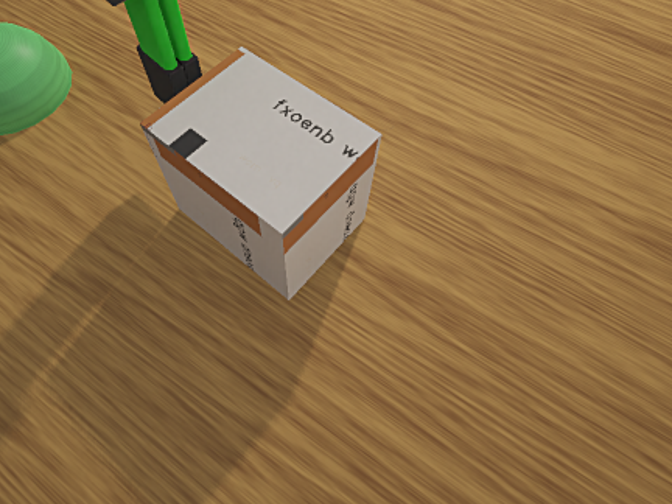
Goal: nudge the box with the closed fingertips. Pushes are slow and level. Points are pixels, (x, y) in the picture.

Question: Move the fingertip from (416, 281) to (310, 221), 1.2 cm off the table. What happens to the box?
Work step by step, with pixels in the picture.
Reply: In the picture, it goes mostly left.
The center of mass is at (265, 176). Projected to the push's height, it's at (269, 199).
The push's line passes through the center of mass.
Pushing left, through the center of mass, slides it with almost no turn.
Answer: It slides along with almost no turn.
